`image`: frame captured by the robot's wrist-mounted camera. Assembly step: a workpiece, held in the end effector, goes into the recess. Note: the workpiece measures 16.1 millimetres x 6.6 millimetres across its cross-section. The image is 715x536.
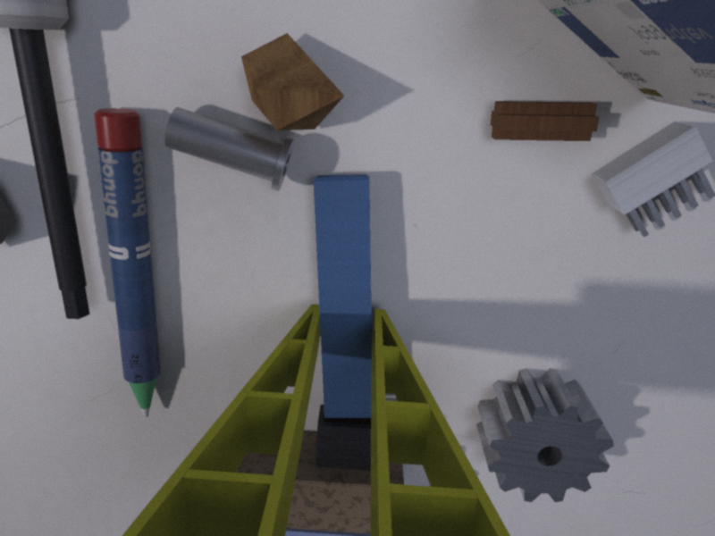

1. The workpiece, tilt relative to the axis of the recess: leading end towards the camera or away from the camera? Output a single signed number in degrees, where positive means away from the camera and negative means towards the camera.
-4
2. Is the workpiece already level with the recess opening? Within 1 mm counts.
Yes
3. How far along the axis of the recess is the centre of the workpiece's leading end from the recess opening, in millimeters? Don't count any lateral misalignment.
1.0 mm
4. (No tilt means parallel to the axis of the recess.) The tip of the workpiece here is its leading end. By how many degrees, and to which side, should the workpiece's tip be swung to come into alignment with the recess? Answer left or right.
5 degrees, left
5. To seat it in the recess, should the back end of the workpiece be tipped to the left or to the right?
right
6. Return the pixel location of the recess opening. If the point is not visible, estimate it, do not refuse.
[349, 416]
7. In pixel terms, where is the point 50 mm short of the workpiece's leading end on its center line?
[344, 274]
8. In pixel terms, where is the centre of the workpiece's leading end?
[349, 413]
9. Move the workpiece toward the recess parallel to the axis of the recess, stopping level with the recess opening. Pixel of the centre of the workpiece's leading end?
[348, 416]
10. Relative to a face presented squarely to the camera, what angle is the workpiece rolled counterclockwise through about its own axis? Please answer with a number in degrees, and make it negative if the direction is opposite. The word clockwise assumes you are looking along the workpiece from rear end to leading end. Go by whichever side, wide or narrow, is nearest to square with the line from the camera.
-3
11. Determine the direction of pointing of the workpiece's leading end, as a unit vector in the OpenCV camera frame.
[0.02, 0.95, 0.32]
